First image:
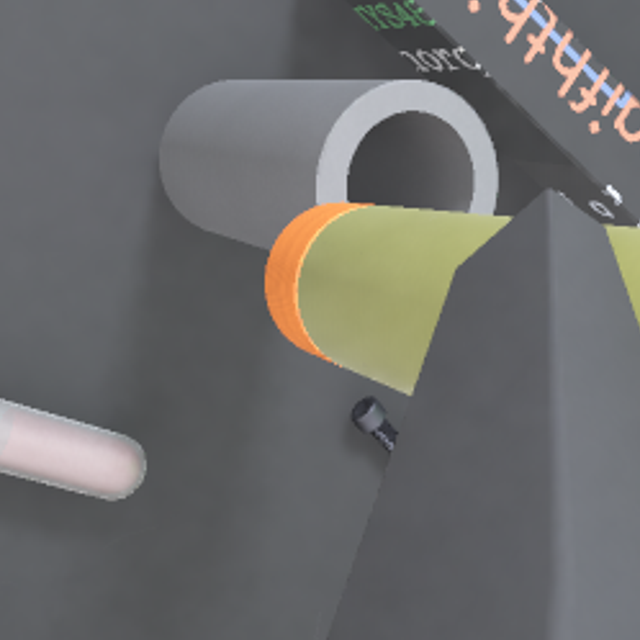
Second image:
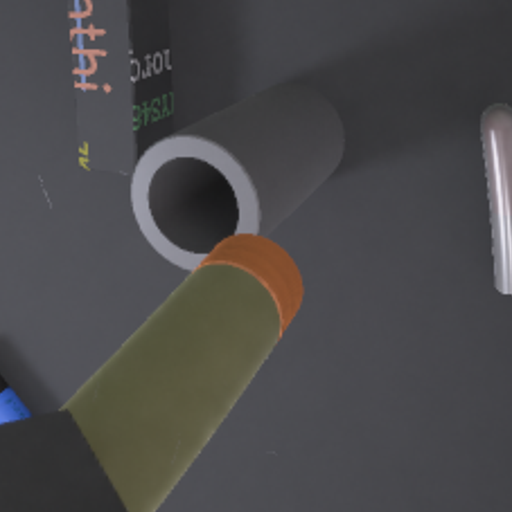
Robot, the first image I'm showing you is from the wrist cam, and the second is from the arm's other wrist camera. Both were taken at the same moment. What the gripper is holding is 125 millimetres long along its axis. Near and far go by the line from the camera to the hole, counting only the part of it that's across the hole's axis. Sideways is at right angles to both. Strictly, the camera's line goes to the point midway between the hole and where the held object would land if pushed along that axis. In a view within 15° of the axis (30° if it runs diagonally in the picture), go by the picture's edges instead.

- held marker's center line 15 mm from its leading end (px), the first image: (384, 290)
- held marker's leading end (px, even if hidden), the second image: (256, 278)
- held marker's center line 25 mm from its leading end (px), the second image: (196, 354)
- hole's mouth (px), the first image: (412, 184)
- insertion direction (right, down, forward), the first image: [-0.49, -0.01, 0.87]
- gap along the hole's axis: 10 mm
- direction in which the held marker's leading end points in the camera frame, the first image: [-0.42, 0.05, 0.91]
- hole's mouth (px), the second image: (192, 206)
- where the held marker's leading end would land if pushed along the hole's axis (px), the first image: (299, 266)
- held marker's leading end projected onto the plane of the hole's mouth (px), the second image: (276, 258)
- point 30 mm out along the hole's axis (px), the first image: (543, 204)
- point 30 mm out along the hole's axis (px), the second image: (114, 260)

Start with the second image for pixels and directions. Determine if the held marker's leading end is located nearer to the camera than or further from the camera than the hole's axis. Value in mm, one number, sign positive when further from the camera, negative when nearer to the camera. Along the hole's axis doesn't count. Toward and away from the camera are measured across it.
-7

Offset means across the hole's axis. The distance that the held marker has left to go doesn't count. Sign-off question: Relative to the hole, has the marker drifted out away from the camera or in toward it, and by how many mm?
In toward the camera, 7 mm

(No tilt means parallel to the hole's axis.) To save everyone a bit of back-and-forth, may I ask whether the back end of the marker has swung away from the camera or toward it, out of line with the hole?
Away

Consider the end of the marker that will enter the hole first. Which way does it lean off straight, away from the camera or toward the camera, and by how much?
Toward the camera, 4.2°
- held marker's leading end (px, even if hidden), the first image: (335, 278)

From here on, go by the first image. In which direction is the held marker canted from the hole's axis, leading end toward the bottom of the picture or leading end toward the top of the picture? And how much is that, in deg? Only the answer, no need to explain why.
2.1 degrees down
